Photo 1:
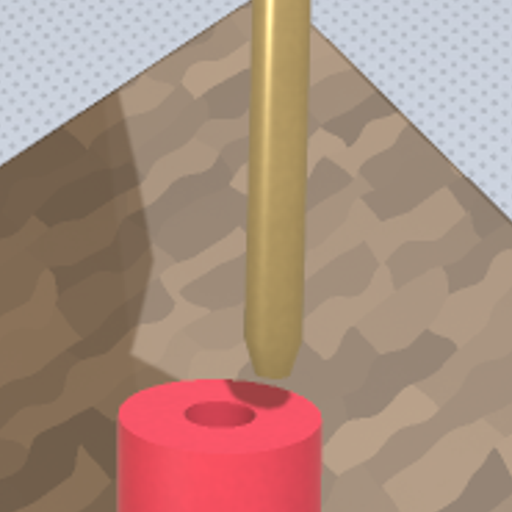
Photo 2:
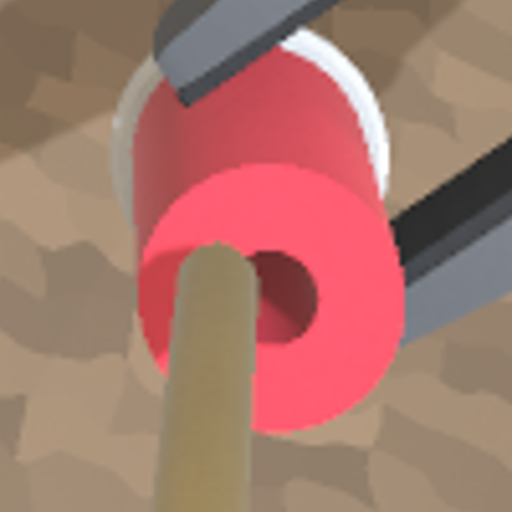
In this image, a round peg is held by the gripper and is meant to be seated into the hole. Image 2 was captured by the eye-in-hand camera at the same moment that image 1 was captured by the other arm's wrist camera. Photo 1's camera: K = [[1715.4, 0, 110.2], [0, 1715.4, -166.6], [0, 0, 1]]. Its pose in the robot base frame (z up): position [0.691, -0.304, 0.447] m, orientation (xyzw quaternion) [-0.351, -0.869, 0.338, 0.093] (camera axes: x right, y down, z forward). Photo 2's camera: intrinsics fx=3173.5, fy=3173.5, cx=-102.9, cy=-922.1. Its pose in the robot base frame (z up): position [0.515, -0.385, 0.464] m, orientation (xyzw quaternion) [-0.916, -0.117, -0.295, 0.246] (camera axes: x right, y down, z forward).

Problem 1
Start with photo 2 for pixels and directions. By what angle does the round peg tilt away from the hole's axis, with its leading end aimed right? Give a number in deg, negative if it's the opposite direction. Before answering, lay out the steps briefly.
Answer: Leading end at [219, 266]
30 mm back along its center line: [201, 483]
If it were straight, that would be at [243, 475]
The difference has a component of 42.4 px left
At about 19.49 px/mm, that's 42.4 / 19.49 = 2.2 mm
Its rear end leans asin(2.2 / 30) = 4° that way, so its leading end points right
Answer: 4
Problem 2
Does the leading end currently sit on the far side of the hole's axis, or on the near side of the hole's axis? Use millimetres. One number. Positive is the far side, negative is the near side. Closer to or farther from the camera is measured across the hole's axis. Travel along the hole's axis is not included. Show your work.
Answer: Photo 2: leading end at [219, 266], hole at [271, 298]
Photo 1: leading end at [272, 373], hole at [219, 414]
Let g be the gap along the axis, d the offset away from photo 2's camera, and s the offset to the right in photo 2
s ≈ -2.9 mm
In photo 2 it looks -2.2 mm out along the axis: 0.35 g + 0.94 d + 0.02 s = -2.2
In photo 1 it looks 3.2 mm out along the axis: 0.94 g + 0.14 d - 0.32 s = 3.2
Solving: g = 2.9 mm, d = -3.4 mm
Answer: -3.4
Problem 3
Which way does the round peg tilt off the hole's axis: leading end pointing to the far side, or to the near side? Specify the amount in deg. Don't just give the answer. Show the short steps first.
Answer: If it were straight, the round peg would be seen about 20° from end-on
It's seen about 21° from end-on
Its rear end leans 21 - 20 = 1° to the far side, so its leading end points to the near side
Answer: Near side, 1°
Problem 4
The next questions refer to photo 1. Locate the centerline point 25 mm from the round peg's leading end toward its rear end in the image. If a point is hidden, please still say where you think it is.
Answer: [280, 65]
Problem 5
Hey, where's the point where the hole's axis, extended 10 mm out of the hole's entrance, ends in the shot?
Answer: [220, 291]
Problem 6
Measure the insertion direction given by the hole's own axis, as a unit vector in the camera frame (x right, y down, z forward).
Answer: [0.00, 1.00, 0.03]
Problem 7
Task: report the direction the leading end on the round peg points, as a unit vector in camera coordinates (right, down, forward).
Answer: [-0.03, 1.00, -0.04]
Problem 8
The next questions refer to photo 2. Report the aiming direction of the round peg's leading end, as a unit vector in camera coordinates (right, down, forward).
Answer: [0.13, 0.00, 0.99]
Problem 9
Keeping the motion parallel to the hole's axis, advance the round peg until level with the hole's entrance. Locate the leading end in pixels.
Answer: [217, 248]
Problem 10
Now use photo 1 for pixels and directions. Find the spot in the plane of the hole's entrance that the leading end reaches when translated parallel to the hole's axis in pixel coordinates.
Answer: [272, 410]
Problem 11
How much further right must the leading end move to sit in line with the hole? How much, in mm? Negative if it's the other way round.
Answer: -4.3
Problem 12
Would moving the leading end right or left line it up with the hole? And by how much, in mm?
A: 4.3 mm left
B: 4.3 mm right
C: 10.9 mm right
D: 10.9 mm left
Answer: A
